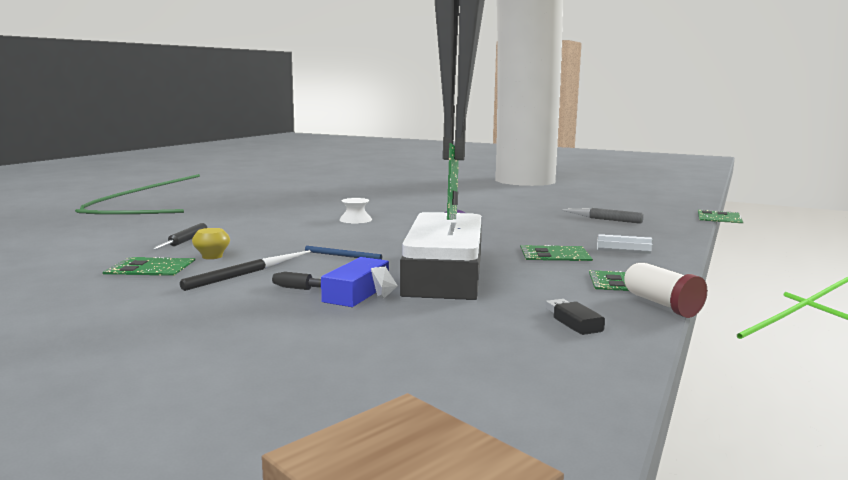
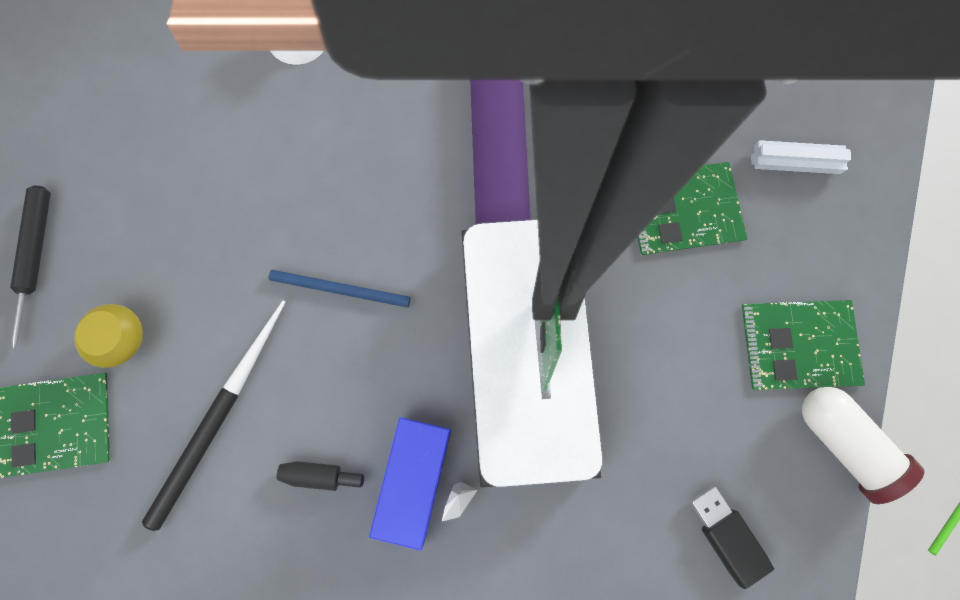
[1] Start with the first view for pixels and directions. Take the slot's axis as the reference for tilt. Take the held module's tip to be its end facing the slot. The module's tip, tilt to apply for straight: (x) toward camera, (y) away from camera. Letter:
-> y
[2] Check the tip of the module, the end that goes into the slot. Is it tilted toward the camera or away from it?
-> Toward the camera
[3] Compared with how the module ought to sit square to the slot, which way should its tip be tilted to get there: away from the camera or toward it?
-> Away from the camera
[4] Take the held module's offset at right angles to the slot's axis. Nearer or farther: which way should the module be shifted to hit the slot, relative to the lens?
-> Nearer
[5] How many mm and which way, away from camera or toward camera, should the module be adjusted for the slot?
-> 1 mm toward the camera.
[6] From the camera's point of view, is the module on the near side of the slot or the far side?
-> The far side.
